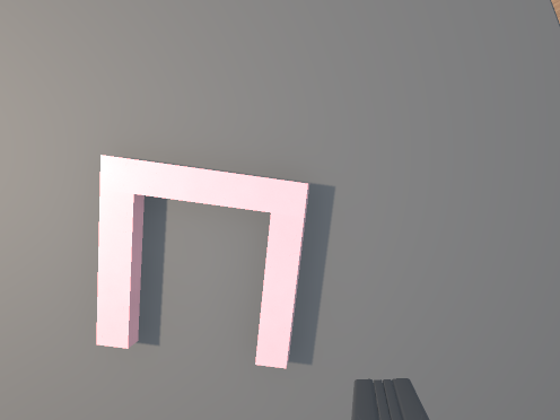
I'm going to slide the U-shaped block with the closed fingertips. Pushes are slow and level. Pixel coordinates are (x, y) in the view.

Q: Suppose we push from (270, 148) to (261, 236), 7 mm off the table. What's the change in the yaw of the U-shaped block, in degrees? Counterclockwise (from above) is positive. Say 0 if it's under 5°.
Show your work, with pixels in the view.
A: In the view, it goes mostly down.
The center of mass is at (203, 245).
The push's line passes right of the center of mass.
Pushing down, right of the center of mass, turns it clockwise.
Answer: -18
